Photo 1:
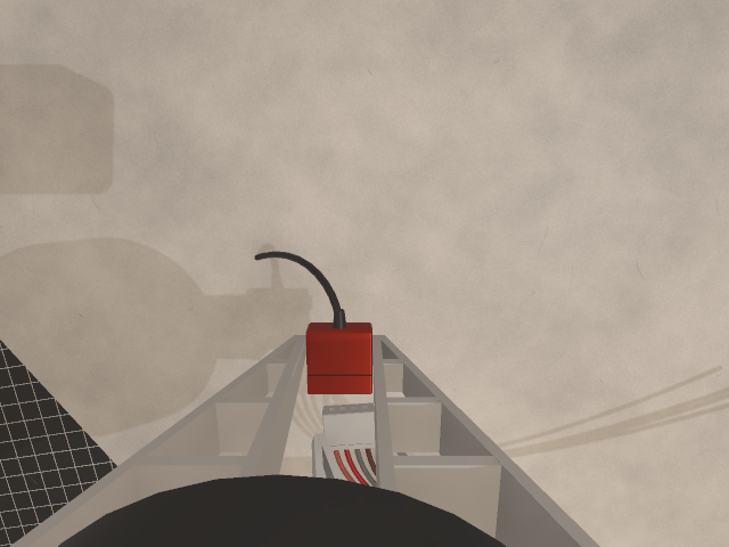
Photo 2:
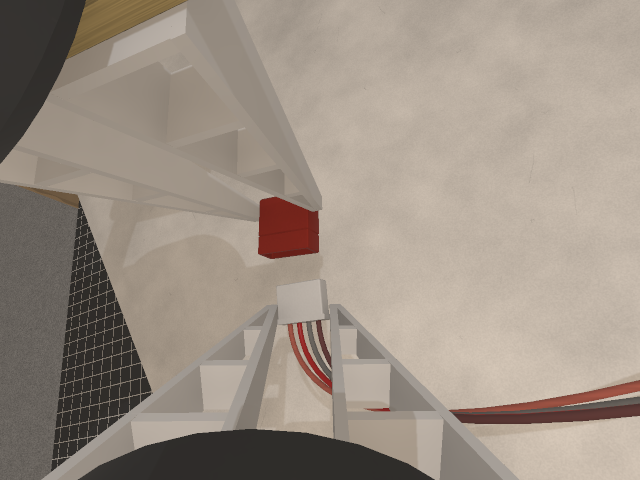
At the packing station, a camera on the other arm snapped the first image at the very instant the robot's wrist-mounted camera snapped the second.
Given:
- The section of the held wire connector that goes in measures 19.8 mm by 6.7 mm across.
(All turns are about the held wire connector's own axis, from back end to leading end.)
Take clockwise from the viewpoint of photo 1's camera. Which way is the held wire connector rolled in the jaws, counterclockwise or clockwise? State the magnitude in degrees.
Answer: 24° clockwise
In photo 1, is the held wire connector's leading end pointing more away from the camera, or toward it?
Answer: Toward
